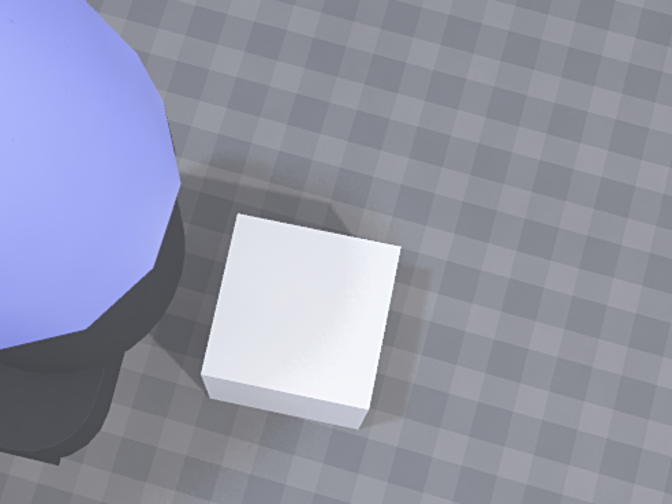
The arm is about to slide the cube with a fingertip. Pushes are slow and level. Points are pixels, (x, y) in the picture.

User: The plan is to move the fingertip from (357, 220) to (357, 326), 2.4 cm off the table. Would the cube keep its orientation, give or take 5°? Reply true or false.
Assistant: false
